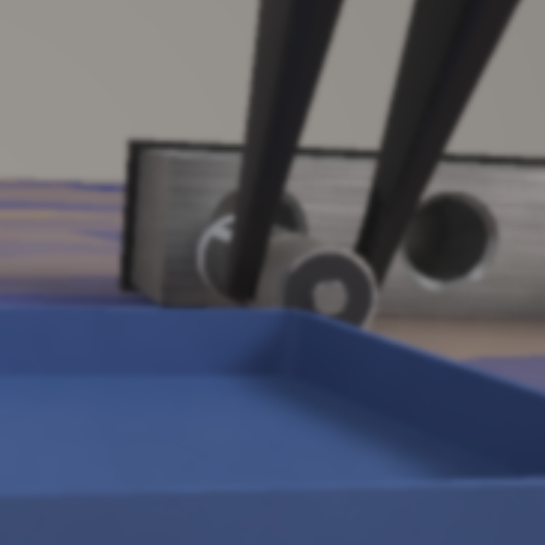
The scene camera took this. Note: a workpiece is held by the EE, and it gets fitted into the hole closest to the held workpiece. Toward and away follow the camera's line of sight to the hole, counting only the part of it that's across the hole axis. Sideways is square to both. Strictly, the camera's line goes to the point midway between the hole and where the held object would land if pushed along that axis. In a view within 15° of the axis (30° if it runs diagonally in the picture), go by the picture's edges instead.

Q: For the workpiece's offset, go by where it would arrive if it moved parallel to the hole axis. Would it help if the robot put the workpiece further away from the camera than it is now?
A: Yes
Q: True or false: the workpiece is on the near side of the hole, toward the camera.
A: True
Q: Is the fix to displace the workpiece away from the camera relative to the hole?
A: Yes
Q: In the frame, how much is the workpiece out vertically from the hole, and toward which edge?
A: 7.5 mm, toward the bottom edge
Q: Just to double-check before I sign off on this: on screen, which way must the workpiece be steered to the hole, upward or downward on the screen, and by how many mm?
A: Upward, 7.5 mm
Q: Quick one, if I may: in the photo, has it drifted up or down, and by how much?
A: Down, 7.5 mm
